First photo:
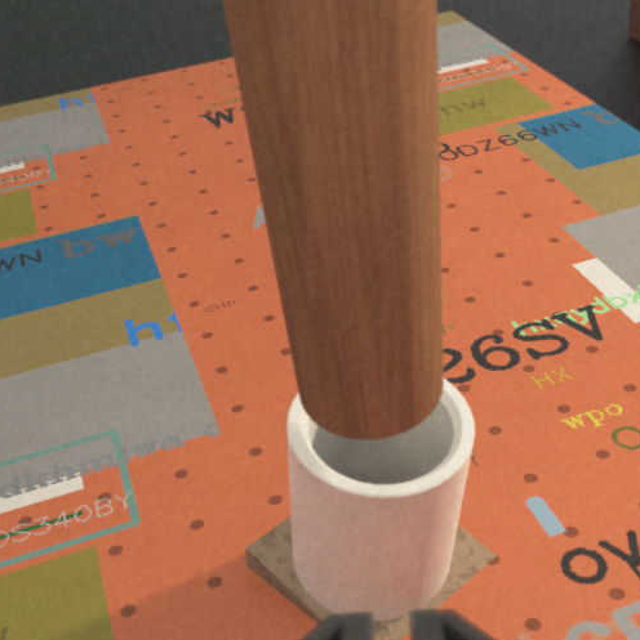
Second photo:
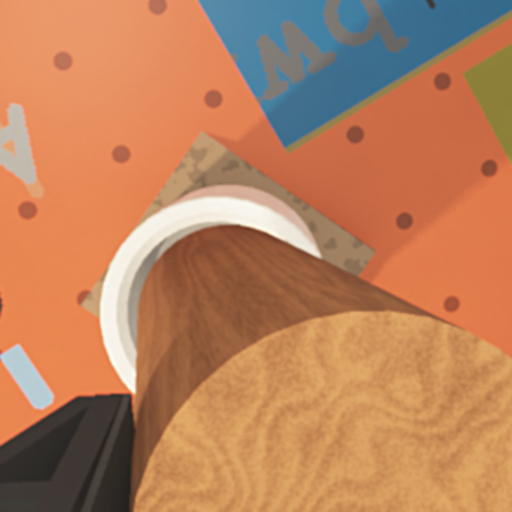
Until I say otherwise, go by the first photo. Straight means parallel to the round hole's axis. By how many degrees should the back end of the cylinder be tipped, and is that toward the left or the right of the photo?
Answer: 6°, toward the right.

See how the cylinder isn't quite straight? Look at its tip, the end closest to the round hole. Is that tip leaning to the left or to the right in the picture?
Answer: Right

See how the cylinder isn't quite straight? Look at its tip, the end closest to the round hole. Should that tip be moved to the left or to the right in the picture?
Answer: Left

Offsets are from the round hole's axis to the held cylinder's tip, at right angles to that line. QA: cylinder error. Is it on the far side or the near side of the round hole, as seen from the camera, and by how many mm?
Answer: Near side, 1.2 mm

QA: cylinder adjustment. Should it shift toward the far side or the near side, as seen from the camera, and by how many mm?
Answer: Far side, 1.2 mm

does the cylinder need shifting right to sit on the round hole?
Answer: yes
